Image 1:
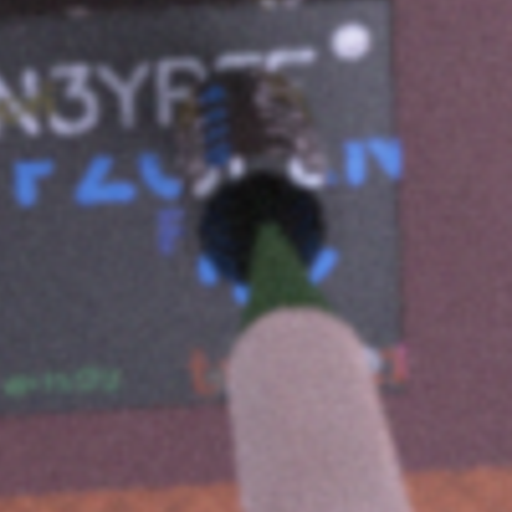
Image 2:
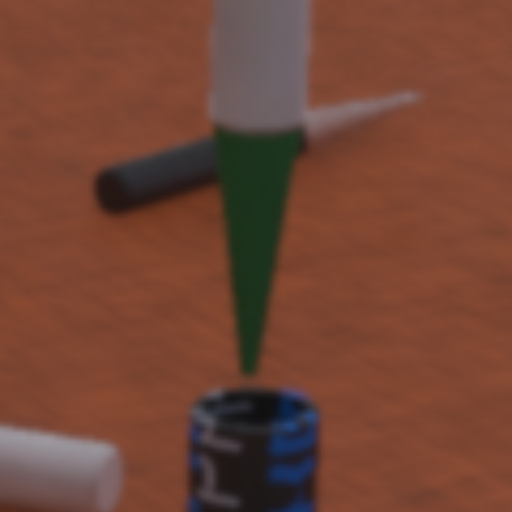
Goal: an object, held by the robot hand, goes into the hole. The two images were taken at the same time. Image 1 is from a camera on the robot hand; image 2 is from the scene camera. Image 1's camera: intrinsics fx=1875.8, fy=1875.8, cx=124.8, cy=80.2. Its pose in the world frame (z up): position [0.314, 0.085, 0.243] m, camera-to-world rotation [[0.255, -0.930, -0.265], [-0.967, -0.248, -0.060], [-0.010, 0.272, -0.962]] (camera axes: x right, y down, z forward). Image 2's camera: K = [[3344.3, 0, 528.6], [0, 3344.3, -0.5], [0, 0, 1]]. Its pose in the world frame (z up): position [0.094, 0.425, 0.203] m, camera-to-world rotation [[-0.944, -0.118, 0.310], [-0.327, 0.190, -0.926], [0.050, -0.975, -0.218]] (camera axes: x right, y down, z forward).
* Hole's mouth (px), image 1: (262, 230)
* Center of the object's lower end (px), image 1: (269, 235)
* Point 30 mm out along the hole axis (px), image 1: (282, 348)
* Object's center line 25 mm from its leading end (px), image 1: (289, 333)
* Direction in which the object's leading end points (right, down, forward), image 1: [0.00, -0.27, 0.96]
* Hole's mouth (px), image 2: (255, 407)
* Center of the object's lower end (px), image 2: (248, 374)
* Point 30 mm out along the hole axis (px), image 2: (263, 178)
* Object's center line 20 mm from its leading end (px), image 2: (254, 221)
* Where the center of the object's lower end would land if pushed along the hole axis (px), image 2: (247, 405)
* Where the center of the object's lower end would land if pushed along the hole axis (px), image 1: (266, 221)
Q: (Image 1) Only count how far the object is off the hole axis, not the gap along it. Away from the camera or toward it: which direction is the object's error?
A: Toward the camera.
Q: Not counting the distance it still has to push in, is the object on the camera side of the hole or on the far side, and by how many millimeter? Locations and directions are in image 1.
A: On the camera side, 1.0 mm.
